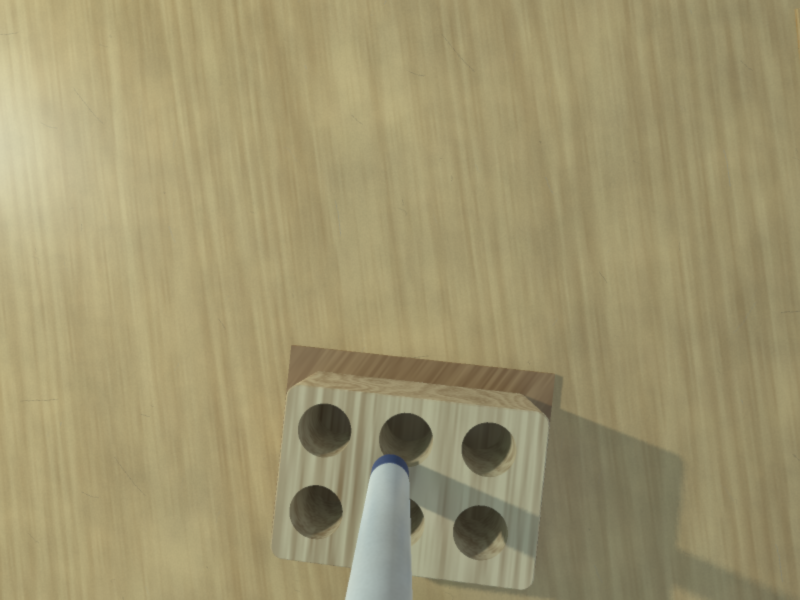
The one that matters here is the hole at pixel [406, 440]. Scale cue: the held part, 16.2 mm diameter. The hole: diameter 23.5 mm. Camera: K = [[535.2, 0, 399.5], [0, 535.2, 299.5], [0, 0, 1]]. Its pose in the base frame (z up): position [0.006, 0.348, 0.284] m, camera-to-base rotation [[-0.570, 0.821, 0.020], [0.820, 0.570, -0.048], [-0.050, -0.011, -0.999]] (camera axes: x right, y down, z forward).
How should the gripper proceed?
Swing the held part's tail end 2° left, pivoting on its leading end. Move the held part 4.1 mm right and 15.0 mm towards the camera. Then push it straight in.
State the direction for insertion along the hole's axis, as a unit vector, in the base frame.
[0.00, 0.00, -1.00]
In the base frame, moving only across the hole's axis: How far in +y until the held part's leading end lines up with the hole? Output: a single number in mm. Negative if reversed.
-2.3
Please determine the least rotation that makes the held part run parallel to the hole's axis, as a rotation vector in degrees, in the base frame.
[2, 2, 0]
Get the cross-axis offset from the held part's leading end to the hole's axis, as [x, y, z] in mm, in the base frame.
[-15.3, -2.3, 0.0]
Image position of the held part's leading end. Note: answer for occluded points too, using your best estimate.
(390, 472)
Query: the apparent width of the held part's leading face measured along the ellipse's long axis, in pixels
33
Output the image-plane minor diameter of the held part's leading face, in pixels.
33
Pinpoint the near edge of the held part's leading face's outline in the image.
(393, 456)
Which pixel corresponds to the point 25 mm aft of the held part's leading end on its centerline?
(388, 492)
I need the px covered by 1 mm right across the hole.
2.3
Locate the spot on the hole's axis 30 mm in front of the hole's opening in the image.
(402, 459)
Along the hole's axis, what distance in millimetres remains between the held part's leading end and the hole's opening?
Hard to tell when looking along the axis: probably 0 to 11 mm. A look from the side would help.
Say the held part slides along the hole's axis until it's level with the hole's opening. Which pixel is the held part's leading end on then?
(390, 472)
